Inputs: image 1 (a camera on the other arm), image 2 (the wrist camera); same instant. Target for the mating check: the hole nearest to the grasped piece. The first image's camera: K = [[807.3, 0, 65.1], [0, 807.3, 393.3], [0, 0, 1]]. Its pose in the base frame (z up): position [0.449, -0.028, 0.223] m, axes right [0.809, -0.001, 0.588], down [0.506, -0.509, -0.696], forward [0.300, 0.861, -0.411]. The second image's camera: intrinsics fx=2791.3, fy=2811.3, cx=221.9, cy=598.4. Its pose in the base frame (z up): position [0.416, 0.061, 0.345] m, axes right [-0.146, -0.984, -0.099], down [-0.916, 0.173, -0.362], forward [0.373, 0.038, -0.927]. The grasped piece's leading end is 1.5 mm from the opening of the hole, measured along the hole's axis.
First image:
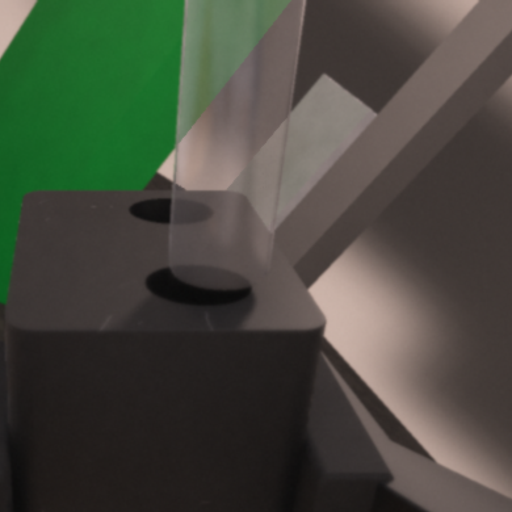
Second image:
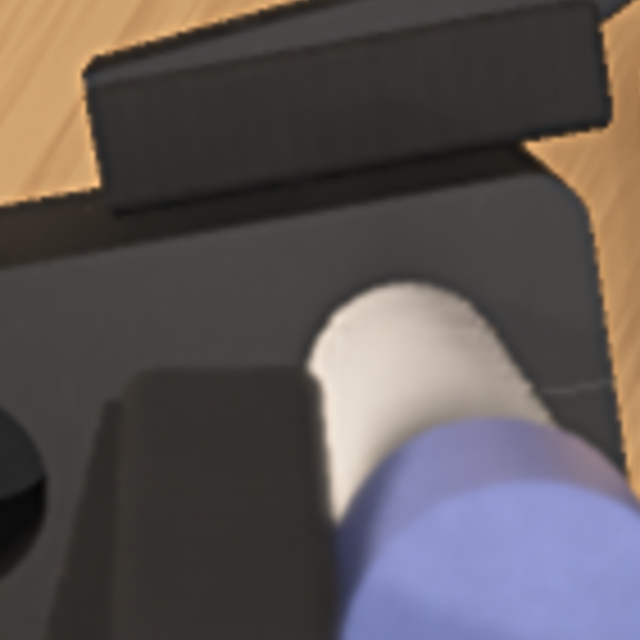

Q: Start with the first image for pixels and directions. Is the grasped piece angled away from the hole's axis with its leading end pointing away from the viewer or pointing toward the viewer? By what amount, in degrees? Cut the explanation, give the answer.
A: away, 1 degree
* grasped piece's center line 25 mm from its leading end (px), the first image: [242, 21]
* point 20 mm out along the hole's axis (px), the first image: [215, 94]
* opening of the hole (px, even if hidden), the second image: [407, 411]
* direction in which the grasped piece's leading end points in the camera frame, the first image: [0.00, 0.86, 0.51]
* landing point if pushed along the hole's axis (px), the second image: [404, 376]
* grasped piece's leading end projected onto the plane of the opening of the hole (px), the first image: [216, 284]
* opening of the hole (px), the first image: [198, 284]
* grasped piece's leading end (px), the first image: [217, 271]
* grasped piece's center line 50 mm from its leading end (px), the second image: [503, 611]
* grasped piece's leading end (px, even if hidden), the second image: [406, 381]
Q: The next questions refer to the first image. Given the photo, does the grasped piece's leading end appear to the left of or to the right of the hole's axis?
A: right
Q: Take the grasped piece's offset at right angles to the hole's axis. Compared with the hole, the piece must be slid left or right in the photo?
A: Left
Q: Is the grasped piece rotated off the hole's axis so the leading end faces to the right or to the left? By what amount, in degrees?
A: 0 degrees
